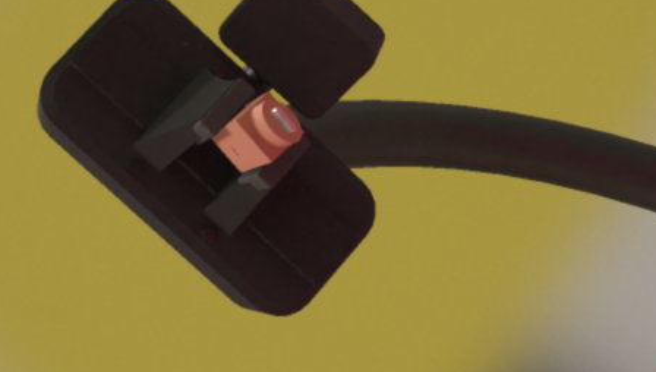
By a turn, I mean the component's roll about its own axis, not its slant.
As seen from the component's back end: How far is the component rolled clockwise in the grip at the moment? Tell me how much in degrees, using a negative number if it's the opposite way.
-6
